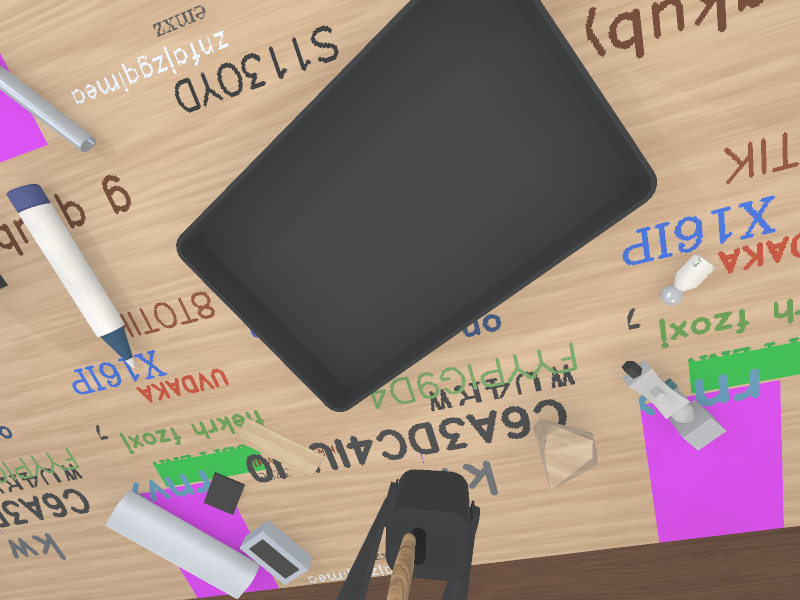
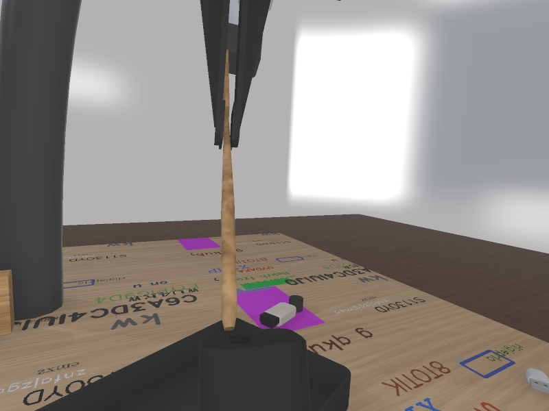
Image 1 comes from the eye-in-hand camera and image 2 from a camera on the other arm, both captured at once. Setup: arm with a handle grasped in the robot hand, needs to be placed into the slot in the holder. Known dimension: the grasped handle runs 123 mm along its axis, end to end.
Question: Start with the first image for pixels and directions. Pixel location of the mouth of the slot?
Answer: [417, 546]
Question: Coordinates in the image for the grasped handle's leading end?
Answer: [408, 550]
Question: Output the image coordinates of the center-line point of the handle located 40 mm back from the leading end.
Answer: [399, 587]
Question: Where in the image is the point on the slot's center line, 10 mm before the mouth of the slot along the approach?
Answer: [415, 562]
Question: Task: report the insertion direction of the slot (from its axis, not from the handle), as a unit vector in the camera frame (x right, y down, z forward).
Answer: [0.12, -0.02, 0.99]
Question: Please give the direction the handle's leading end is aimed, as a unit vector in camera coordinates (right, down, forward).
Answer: [0.08, 0.28, 0.96]
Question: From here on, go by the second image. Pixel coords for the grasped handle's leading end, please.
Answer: [229, 328]
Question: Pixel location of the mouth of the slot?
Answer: [239, 339]
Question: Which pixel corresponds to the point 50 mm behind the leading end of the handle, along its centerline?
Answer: [227, 190]
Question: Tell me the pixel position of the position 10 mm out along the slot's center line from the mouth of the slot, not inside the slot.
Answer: [238, 304]
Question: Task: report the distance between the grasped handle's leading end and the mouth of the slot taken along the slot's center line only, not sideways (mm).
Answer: 3.2 mm
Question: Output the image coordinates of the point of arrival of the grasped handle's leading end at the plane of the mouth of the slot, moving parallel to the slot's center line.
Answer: [229, 339]
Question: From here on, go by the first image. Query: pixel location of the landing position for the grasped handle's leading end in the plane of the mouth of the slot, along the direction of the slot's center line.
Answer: [409, 545]
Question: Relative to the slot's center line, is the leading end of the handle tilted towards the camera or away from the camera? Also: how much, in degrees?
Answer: Away, 17°
